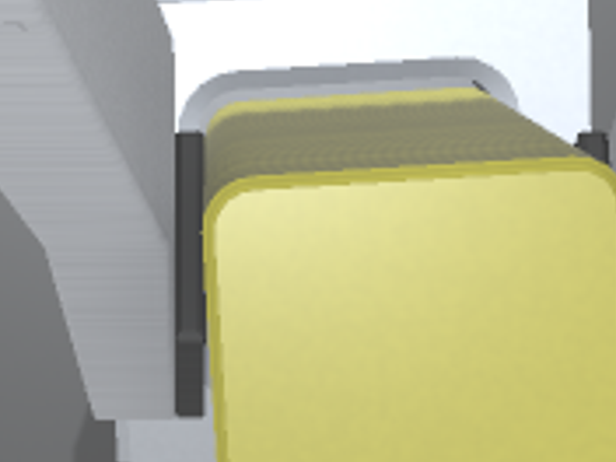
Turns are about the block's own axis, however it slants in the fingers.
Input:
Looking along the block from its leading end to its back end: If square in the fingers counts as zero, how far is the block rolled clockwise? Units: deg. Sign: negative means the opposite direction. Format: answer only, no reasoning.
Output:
4
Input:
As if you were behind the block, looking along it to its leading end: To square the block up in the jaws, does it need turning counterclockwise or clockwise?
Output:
Clockwise
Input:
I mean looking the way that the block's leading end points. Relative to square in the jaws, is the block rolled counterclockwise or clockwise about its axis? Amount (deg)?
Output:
Counterclockwise, 4°
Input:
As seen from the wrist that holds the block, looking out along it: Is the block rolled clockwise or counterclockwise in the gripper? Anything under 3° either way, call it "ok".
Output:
Counterclockwise
